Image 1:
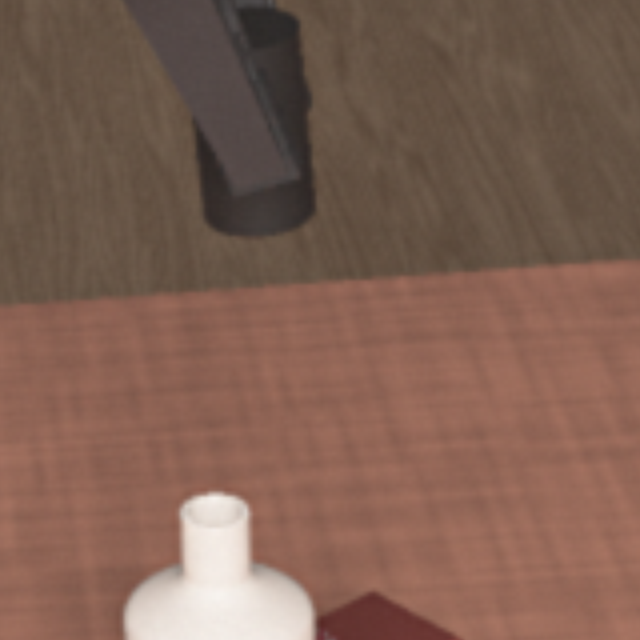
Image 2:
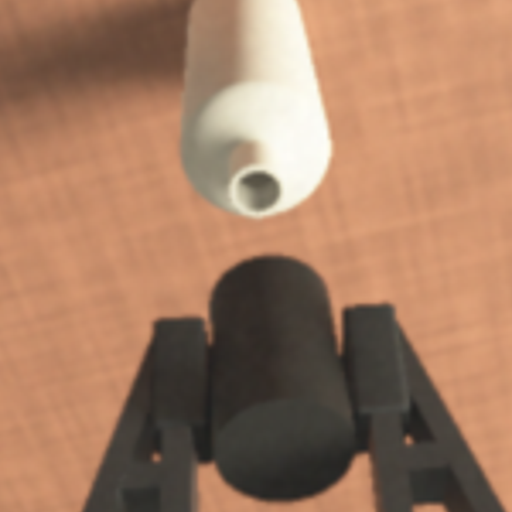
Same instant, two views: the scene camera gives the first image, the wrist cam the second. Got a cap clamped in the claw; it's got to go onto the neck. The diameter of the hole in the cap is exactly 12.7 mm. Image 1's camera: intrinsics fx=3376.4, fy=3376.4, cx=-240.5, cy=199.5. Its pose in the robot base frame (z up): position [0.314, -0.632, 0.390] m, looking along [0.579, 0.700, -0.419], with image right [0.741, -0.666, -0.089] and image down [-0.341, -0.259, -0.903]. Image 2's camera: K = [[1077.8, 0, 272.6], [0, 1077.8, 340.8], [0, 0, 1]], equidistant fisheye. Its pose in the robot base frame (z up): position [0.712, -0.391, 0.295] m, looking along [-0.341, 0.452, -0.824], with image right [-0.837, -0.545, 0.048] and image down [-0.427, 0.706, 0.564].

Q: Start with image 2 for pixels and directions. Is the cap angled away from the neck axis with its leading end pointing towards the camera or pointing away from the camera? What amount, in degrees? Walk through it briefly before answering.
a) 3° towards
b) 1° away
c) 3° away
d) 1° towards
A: If it were straight, the cap would be seen about 33° from end-on
It's seen about 36° from end-on
Its rear end leans 36 - 33 = 3° away from the camera, so its leading end points towards the camera
=> a

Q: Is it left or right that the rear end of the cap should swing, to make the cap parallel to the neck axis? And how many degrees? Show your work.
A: Leading end at [269, 304]
30 mm back along its center line: [285, 452]
If it were straight, that would be at [281, 441]
The difference has a component of 3.0 px right
At about 8.52 px/mm, that's 3.0 / 8.52 = 0.4 mm
Its rear end leans asin(0.4 / 30) = 1° that way, so its leading end points left
=> Left, 1°

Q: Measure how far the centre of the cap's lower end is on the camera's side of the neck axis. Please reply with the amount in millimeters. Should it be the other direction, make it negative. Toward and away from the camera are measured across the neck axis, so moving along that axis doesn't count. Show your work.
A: Image 2: leading end at [269, 304], neck at [257, 191]
Image 1: leading end at [259, 213], neck at [214, 510]
Let g be the gap along the axis, d the offset away from image 2's camera, and s the offset to the right in image 2
s ≈ 0.4 mm
In image 2 it looks 15.7 mm out along the axis: 0.45 g + 0.89 d = 15.7
In image 1 it looks 44.4 mm out along the axis: 0.86 g + 0.05 d - 0.51 s = 44.4
Solving: g = 52.4 mm, d = -8.8 mm
=> +8.8
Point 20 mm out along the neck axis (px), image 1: [210, 399]
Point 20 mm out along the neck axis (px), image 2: [262, 244]
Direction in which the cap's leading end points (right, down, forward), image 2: [-0.06, -0.61, 0.79]
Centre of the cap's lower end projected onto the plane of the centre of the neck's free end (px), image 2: [256, 150]
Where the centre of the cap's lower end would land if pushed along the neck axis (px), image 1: [268, 513]
